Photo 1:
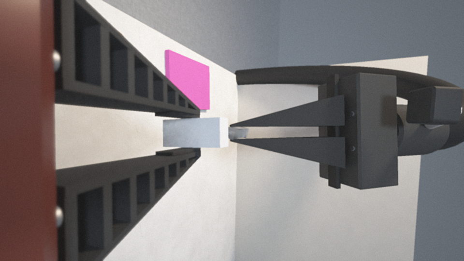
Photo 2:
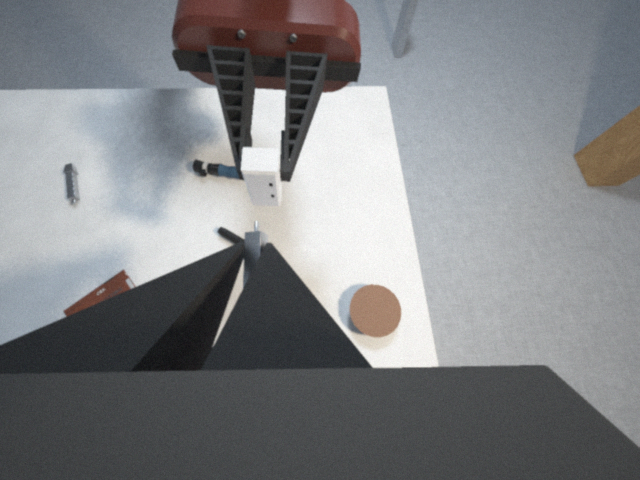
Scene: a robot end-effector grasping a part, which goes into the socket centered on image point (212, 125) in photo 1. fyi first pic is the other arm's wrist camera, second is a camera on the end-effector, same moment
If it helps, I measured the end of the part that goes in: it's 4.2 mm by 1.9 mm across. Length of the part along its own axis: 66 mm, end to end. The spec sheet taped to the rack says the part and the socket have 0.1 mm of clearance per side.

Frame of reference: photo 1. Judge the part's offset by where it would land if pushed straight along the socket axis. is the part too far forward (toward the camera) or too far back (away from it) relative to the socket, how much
too far forward, 2.0 mm
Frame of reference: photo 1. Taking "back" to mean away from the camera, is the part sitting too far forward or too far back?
too far forward
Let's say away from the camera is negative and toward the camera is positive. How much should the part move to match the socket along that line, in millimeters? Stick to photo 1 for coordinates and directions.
-2.0 mm
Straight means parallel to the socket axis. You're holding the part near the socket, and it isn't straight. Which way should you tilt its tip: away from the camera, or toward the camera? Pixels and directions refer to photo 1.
away
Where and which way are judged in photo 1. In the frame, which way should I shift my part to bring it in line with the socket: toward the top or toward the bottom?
top
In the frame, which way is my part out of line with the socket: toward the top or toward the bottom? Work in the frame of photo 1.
bottom
